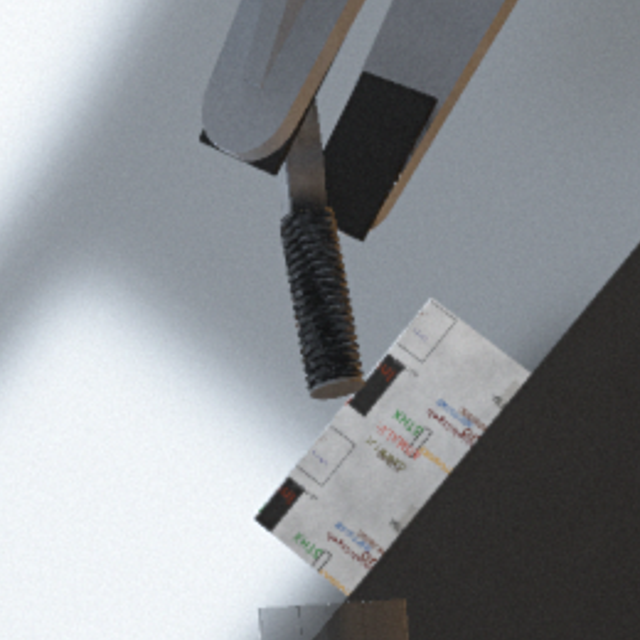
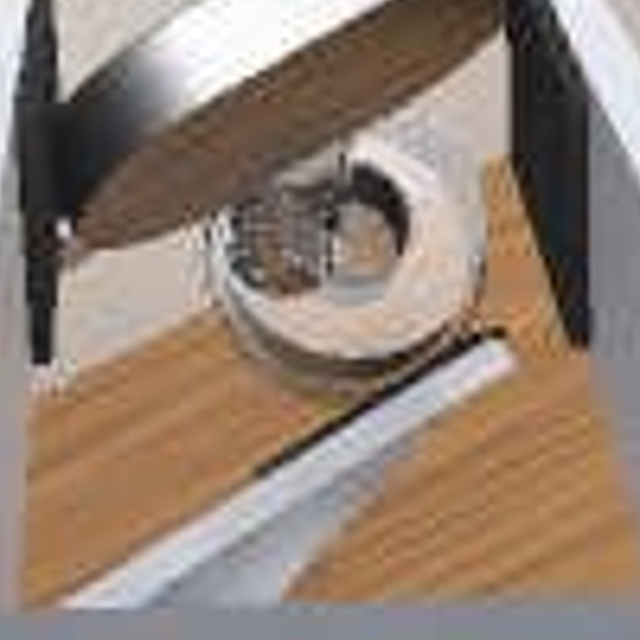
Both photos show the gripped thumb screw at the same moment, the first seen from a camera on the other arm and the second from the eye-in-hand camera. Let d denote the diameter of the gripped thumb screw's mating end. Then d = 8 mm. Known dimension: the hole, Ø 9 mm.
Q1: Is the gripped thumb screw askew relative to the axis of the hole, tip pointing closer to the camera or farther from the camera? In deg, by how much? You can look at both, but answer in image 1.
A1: 4 degrees closer
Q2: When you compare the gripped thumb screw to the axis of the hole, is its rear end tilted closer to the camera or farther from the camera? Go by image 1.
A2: Farther
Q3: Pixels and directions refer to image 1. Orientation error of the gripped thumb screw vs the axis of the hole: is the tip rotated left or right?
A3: Right
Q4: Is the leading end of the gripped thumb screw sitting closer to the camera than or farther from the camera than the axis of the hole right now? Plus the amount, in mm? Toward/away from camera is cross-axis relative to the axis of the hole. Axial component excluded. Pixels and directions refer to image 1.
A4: 7.7 mm closer
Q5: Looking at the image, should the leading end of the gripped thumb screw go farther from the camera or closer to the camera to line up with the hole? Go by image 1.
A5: Farther
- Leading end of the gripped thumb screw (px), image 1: [336, 390]
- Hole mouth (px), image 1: [330, 603]
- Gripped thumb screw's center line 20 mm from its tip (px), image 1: [312, 249]
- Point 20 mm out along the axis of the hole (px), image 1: [321, 462]
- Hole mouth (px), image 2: [350, 220]
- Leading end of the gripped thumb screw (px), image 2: [280, 241]
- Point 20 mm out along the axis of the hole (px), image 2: [359, 174]
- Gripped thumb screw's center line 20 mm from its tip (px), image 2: [285, 148]
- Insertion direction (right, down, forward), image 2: [0.09, 0.34, 0.94]
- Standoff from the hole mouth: 28.3 mm
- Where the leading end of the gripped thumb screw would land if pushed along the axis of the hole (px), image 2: [279, 298]
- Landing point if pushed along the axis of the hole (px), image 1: [350, 602]
